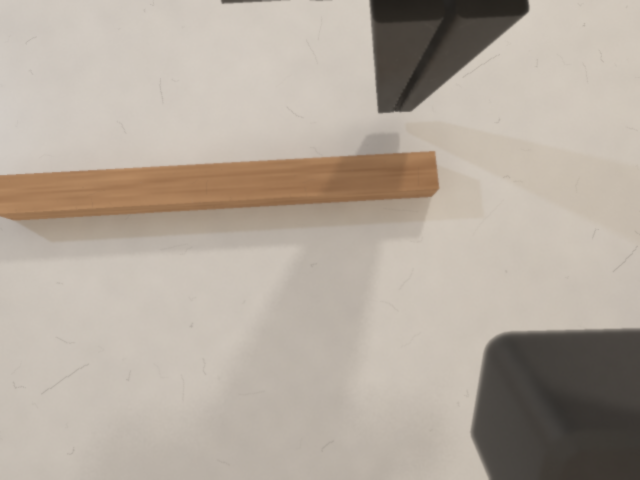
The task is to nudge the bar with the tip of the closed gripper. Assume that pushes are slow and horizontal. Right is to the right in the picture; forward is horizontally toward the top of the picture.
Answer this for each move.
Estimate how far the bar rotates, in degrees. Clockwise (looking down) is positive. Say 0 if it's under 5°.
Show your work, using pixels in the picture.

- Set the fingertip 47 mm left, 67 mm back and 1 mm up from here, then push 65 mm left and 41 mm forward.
Center of mass: (220, 186)
Path: (298, 238) to (166, 156)
Looking along the push, its line passes 2 mm left of the center of mass.
That leaves almost no lever to turn it.
Answer: 0
